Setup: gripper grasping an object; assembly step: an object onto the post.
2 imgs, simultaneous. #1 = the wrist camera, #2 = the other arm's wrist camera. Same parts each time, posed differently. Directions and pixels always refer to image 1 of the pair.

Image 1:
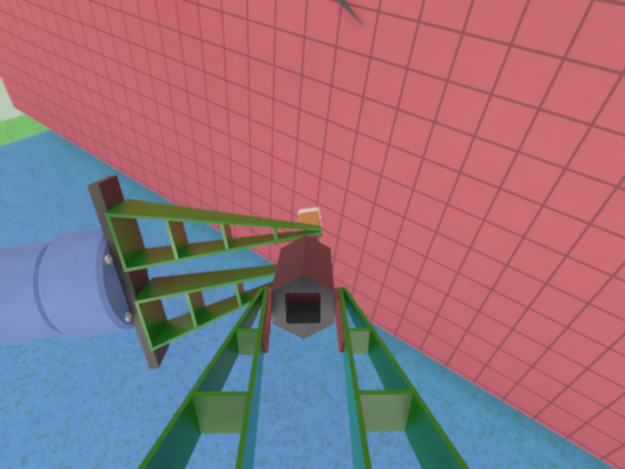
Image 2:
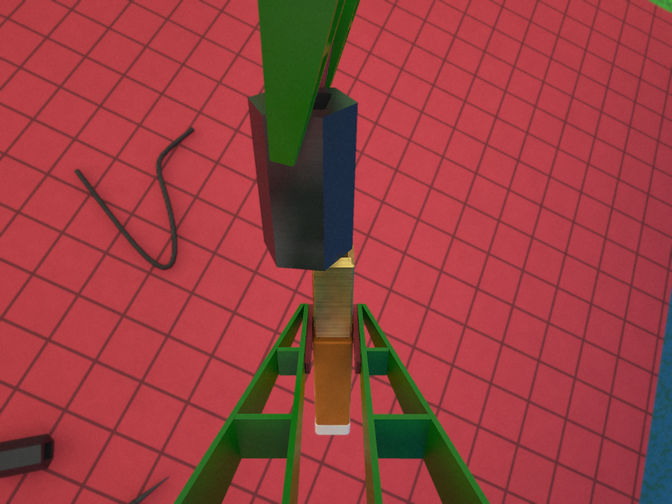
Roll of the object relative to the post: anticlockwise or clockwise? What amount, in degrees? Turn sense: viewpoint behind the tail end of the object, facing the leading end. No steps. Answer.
clockwise, 7.2°
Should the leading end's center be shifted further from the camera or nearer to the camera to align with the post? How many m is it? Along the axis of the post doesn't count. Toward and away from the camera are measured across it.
further, 0.0076 m
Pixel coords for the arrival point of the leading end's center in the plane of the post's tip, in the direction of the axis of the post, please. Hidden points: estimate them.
[305, 260]

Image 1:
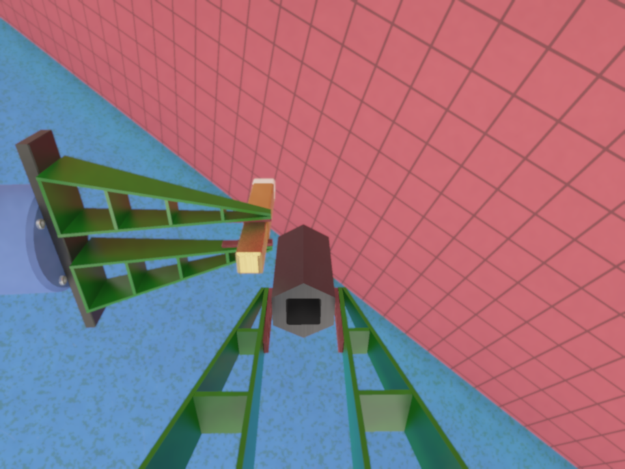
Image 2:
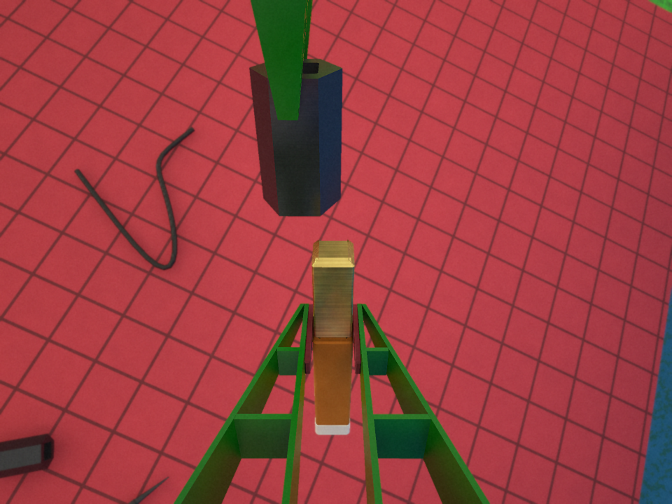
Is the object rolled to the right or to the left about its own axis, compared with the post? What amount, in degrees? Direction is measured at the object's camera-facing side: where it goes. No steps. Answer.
0.0°
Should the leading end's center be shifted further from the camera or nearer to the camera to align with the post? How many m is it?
further, 0.0142 m
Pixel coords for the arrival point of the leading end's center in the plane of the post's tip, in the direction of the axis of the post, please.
[303, 246]

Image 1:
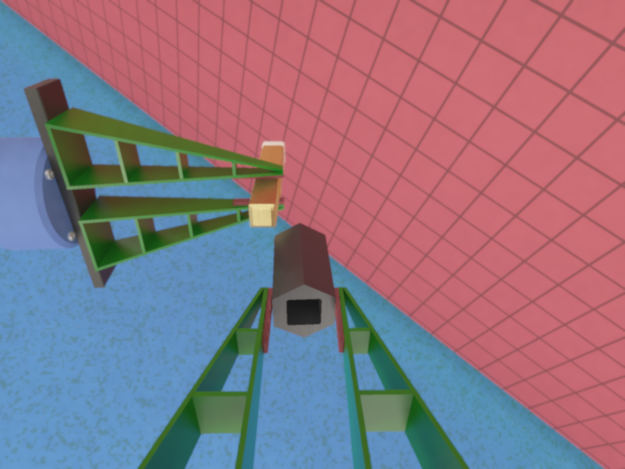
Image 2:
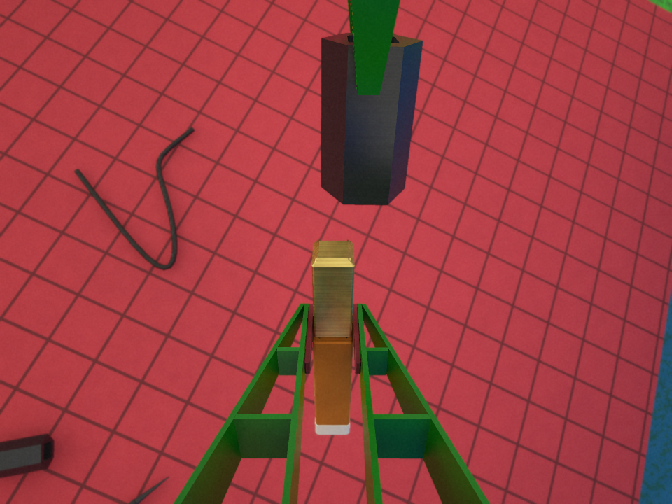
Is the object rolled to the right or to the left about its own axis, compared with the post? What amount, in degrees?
left, 0.2°
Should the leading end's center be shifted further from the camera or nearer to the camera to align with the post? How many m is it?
nearer, 0.0075 m
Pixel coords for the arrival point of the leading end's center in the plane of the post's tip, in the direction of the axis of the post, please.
[300, 234]

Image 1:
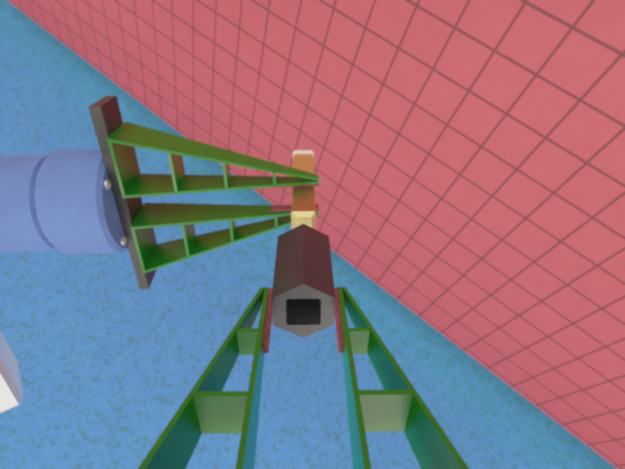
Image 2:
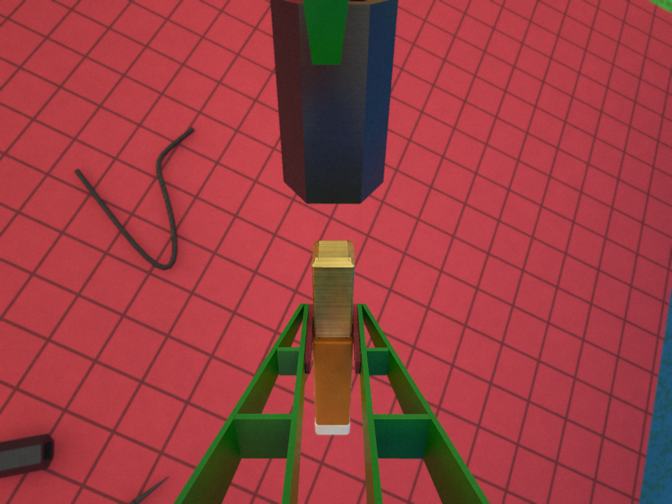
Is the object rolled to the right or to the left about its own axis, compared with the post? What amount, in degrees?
0.0°
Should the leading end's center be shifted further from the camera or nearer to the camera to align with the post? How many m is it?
0.0000 m
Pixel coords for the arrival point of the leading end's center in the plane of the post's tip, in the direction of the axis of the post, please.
[303, 224]

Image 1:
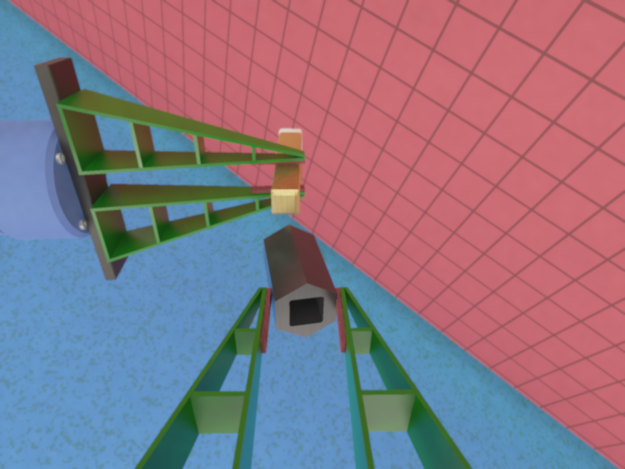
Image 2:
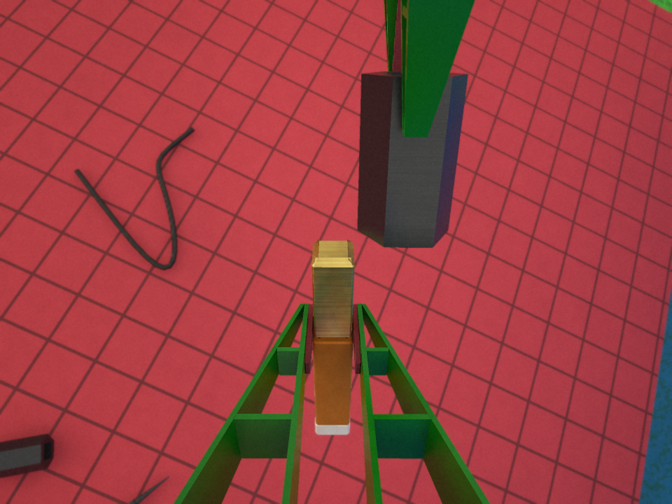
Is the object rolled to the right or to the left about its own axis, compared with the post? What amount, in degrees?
right, 0.7°
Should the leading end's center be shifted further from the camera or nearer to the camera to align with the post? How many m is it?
nearer, 0.0204 m
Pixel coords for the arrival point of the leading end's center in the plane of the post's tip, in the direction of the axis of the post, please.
[289, 242]
